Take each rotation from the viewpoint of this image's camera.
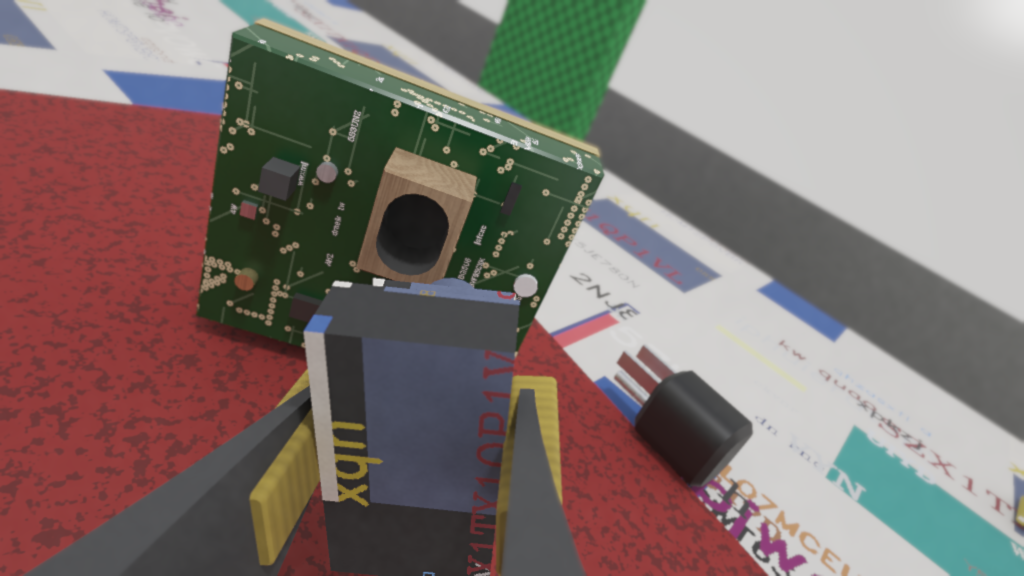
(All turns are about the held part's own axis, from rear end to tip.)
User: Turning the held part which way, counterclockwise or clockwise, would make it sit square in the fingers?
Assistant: Counterclockwise

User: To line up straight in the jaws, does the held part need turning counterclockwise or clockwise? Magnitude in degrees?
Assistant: Counterclockwise, 5°
